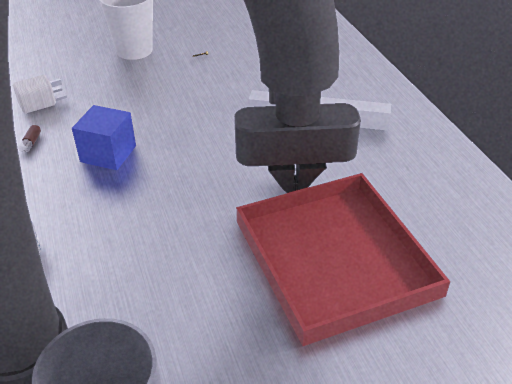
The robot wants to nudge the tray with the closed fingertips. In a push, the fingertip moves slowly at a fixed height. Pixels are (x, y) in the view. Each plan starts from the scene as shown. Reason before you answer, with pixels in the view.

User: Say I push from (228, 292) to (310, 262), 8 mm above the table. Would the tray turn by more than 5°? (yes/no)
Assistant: Center of mass: (335, 253)
Looking along the push, its line passes 2 mm right of the center of mass.
That leaves almost no lever to turn it.
Answer: no

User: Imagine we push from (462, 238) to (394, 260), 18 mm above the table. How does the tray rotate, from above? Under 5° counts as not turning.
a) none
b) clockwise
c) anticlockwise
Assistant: Center of mass: (335, 253)
Looking along the push, its line passes 40 mm left of the center of mass.
Pushing on the left turns it clockwise.
Answer: b

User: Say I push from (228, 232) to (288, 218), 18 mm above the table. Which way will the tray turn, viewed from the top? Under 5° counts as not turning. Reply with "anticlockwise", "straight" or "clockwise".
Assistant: Center of mass: (335, 253)
Looking along the push, its line passes 53 mm left of the center of mass.
Pushing on the left turns it clockwise.
Answer: clockwise

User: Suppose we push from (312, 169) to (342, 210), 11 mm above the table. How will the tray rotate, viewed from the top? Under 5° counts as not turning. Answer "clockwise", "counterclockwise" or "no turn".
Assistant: Center of mass: (335, 253)
Looking along the push, its line passes 34 mm left of the center of mass.
Pushing on the left turns it clockwise.
Answer: clockwise

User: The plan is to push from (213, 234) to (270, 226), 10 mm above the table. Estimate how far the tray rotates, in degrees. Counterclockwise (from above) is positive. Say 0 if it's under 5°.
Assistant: Center of mass: (335, 253)
Looking along the push, its line passes 49 mm left of the center of mass.
Pushing on the left turns it clockwise.
Answer: -15
